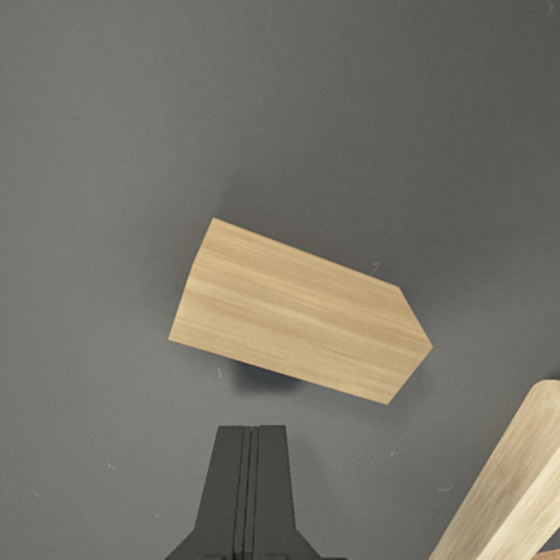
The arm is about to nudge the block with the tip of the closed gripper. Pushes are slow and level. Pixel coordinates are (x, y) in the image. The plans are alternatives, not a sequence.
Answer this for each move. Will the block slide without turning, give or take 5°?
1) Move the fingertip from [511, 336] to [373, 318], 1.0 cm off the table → Yes.
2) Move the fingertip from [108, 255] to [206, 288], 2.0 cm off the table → Yes.
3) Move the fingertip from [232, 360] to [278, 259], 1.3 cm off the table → No.
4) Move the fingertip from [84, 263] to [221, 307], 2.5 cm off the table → Yes.
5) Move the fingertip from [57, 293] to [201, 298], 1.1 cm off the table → Yes.
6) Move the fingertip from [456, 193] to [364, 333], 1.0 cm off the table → No.
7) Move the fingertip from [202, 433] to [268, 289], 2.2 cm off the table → No.
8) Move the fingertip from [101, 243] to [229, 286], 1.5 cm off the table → Yes.
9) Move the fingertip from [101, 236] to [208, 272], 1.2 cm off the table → Yes.
